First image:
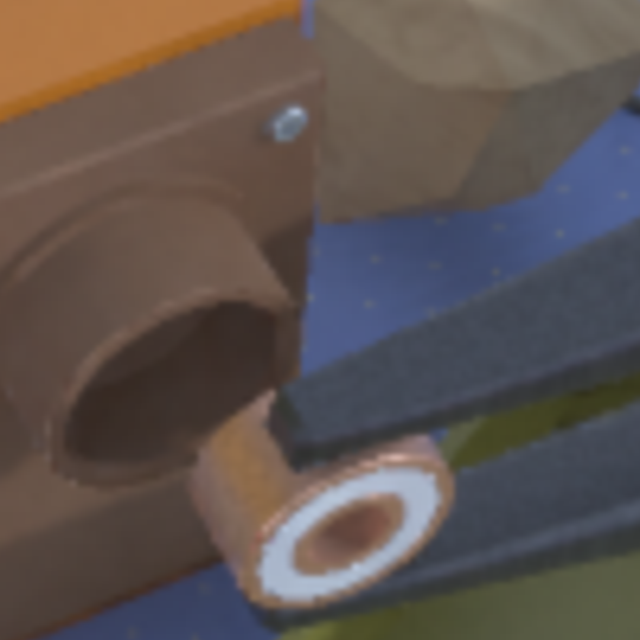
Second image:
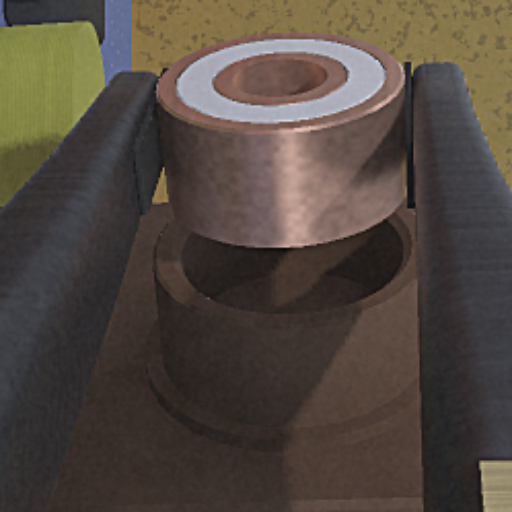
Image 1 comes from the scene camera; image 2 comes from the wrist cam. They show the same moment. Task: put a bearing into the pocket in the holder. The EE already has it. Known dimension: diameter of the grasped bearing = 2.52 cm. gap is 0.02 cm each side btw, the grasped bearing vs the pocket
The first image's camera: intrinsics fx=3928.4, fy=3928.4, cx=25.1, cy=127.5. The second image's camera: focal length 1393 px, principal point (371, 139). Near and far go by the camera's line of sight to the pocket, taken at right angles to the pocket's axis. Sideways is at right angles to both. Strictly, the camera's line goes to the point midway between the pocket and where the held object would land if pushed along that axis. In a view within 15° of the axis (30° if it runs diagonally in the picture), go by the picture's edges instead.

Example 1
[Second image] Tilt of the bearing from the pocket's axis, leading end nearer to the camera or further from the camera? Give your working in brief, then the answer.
Leading end at (288, 186)
10 mm back along its center line: (282, 100)
If it were straight, that would be at (284, 101)
The difference has a component of 2.0 px further from the camera
At about 4.42 px/mm, that's 2.0 / 4.42 = 0.5 mm
Its rear end leans asin(0.5 / 10) = 3° that way, so its leading end points nearer to the camera
Answer: Nearer
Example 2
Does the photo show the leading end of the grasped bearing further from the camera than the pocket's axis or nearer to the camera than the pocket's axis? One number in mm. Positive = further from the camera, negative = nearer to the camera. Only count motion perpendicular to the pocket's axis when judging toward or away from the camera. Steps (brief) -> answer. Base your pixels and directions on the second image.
The second image: leading end at (288, 186), pocket at (292, 244)
The first image: leading end at (296, 445), pocket at (176, 390)
Let g be the gap along the axis, d the offset away from the second image's camera, and s the offset to the right in the second image
s ≈ -0.2 mm
In the second image it looks 6.0 mm out along the axis: 0.84 g + 0.54 d = 6.0
In the first image it looks 7.6 mm across the axis (right is positive): -0.95 d + 0.31 s = 7.6
Solving: g = 12.3 mm, d = -8.1 mm
Answer: -8.1
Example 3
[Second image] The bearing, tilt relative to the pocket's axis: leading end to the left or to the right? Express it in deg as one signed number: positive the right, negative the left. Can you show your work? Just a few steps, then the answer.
Leading end at (288, 186)
10 mm back along its center line: (282, 100)
If it were straight, that would be at (284, 101)
The difference has a component of 2.4 px to the left
At about 9.82 px/mm, that's 2.4 / 9.82 = 0.2 mm
Its rear end leans asin(0.2 / 10) = 1° that way, so its leading end points to the right
Answer: 1
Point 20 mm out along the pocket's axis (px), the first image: (264, 527)
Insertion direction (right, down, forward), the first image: [-0.44, -0.68, 0.58]
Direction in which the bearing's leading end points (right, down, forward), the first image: [-0.40, -0.71, 0.57]
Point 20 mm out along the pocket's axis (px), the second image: (285, 86)
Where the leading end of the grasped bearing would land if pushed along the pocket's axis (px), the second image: (292, 283)
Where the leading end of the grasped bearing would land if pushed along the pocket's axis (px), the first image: (242, 363)
